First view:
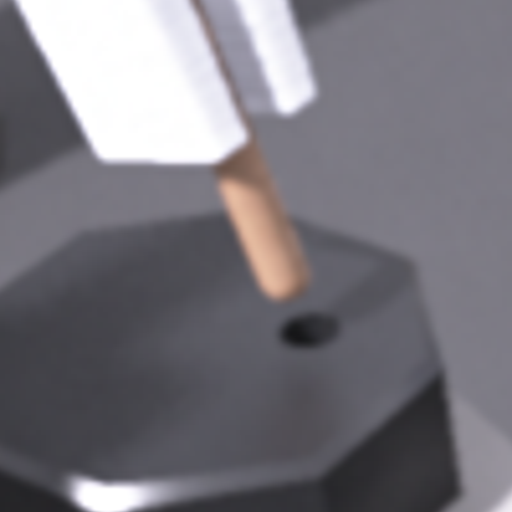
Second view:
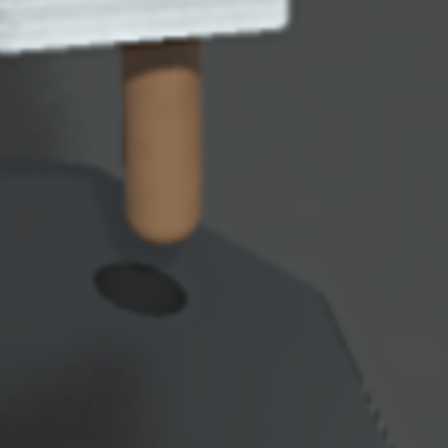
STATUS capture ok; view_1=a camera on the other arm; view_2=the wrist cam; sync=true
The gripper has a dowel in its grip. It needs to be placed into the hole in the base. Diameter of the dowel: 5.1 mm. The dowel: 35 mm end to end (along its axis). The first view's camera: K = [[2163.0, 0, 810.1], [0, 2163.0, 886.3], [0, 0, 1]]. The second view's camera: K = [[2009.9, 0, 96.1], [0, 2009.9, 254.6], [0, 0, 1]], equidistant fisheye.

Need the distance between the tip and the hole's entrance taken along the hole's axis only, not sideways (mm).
5 mm

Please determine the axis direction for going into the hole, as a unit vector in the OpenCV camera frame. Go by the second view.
[-0.23, 0.83, 0.50]

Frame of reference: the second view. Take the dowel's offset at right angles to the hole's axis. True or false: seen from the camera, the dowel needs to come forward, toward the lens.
False

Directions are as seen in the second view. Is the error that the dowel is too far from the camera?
No

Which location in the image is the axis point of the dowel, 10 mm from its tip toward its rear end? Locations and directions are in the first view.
(256, 208)

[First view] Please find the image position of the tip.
(293, 297)

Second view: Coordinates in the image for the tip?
(163, 239)

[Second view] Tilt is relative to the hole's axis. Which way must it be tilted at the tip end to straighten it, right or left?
left

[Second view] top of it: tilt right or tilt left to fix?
right

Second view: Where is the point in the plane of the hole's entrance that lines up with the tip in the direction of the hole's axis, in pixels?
(145, 300)

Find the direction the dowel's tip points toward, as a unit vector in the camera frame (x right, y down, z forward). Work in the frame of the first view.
[0.22, 0.74, 0.63]

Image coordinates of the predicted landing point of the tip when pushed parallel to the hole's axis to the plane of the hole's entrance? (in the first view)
(301, 337)

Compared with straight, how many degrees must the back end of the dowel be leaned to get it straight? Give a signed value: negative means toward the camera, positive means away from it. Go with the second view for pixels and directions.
+5°

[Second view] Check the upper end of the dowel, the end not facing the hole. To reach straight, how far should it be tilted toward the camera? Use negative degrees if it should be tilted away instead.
-5°

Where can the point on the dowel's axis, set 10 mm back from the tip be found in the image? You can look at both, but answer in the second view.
(161, 108)

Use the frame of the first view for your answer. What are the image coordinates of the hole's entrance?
(309, 330)

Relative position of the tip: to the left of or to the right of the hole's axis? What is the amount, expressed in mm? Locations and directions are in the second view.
right, 1 mm

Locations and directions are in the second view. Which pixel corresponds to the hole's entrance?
(140, 288)

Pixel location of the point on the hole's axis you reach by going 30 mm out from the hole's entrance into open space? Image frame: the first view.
(256, 66)

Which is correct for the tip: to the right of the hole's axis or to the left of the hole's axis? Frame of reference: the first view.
left

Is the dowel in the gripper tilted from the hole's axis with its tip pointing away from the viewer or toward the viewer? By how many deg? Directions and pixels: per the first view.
toward, 11 degrees

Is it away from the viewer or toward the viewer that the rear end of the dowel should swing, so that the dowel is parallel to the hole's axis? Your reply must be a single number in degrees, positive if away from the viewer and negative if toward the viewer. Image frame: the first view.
-11
